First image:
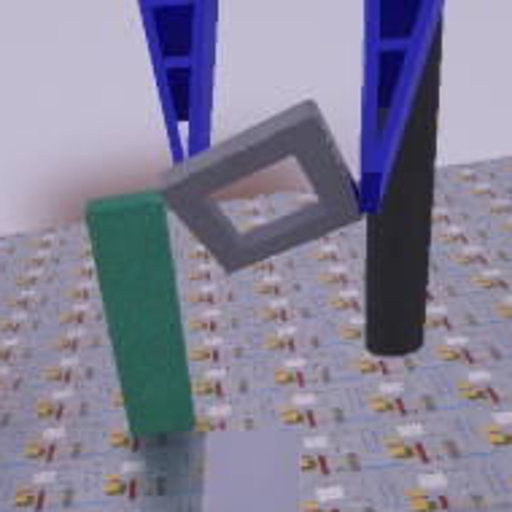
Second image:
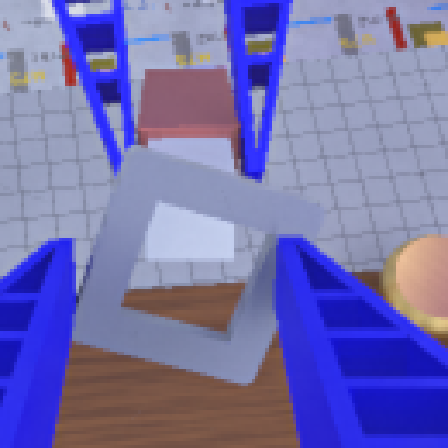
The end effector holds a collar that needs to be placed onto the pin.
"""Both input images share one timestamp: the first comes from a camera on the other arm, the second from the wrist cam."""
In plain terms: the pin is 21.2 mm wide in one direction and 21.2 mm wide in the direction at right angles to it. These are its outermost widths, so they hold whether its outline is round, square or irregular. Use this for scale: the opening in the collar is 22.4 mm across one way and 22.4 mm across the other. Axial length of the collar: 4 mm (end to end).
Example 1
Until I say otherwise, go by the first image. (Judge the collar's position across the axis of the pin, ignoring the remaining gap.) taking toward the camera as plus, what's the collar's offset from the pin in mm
+9.0 mm
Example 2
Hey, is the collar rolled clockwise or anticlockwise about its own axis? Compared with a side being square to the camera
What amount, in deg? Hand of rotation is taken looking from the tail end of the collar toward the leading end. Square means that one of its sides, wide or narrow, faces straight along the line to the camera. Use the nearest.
clockwise, 18 degrees
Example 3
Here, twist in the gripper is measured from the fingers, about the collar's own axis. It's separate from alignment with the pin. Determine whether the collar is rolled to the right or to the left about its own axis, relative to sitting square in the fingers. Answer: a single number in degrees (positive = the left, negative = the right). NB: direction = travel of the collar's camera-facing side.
20
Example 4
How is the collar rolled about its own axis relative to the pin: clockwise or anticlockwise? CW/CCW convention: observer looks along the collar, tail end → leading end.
clockwise
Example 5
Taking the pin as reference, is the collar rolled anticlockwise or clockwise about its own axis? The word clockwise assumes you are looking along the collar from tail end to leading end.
clockwise
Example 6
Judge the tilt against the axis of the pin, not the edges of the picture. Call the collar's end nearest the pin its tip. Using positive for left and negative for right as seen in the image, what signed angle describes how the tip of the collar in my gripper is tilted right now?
-8°
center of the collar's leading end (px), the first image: (265, 206)
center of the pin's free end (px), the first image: (256, 446)
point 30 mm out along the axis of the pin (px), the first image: (261, 325)
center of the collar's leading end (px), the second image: (191, 266)
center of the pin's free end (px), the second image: (190, 218)
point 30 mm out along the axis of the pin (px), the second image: (192, 264)
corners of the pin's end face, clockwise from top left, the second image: (144, 175), (236, 173), (233, 259), (146, 260)
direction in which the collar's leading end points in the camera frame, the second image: [-0.09, -0.48, 0.87]
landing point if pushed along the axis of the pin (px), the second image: (187, 181)
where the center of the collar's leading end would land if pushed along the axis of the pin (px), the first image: (256, 432)
